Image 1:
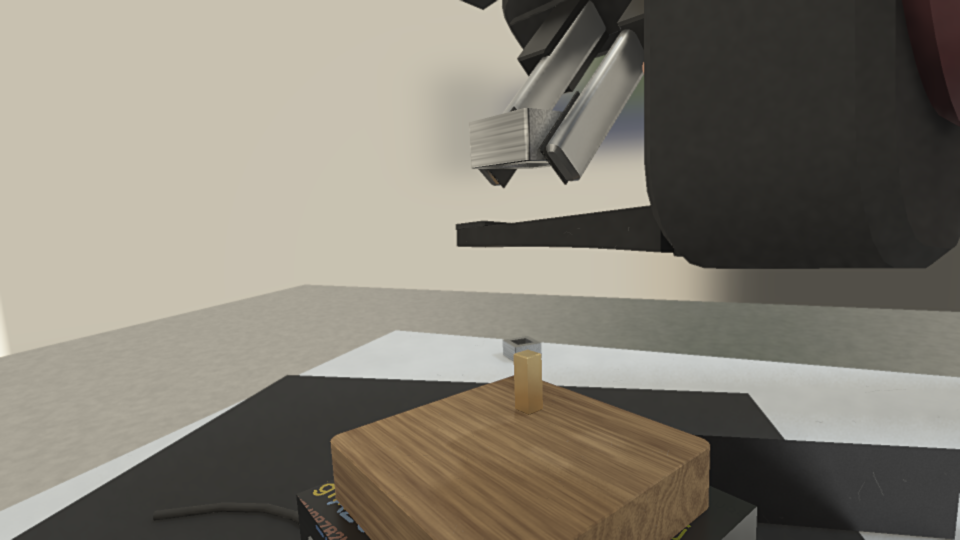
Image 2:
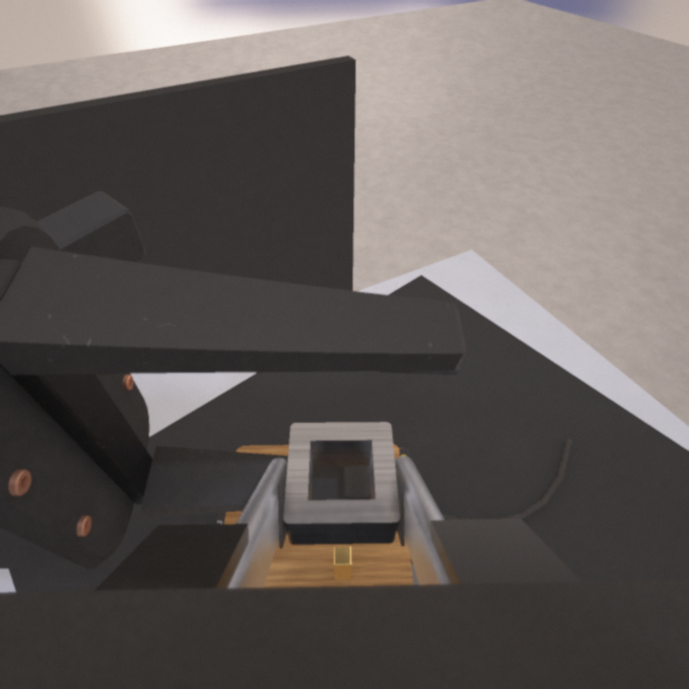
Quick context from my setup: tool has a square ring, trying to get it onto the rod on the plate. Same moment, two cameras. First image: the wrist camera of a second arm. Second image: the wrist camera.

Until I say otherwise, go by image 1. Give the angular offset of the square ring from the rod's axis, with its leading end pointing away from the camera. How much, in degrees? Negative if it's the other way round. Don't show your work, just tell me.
0
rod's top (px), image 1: (527, 353)
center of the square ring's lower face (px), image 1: (529, 165)
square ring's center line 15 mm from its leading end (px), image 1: (527, 119)
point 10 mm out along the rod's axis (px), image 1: (526, 325)
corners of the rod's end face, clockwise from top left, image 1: (515, 353), (527, 349), (539, 353), (527, 357)
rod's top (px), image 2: (342, 555)
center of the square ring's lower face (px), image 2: (341, 493)
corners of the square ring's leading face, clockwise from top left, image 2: (294, 449), (387, 449), (395, 544), (288, 545)
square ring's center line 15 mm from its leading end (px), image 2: (341, 468)
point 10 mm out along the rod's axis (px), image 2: (342, 546)
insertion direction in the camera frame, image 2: [0.00, 0.68, 0.74]
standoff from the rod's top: 64.3 mm
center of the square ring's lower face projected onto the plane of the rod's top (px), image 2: (342, 564)
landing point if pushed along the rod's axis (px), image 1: (534, 351)
